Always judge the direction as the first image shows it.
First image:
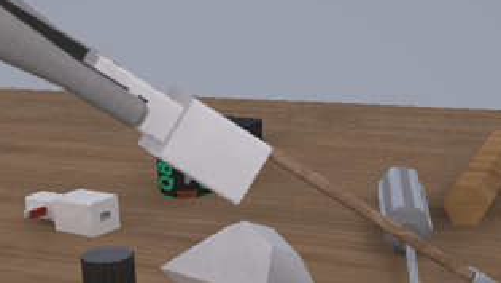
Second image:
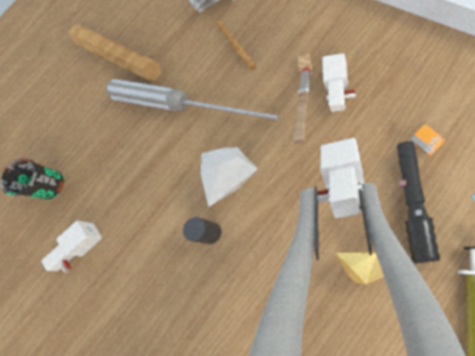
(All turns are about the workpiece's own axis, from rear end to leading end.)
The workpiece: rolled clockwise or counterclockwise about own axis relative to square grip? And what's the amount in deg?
Counterclockwise, 9 degrees

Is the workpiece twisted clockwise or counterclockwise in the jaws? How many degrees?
Counterclockwise, 9 degrees

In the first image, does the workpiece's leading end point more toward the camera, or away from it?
Away
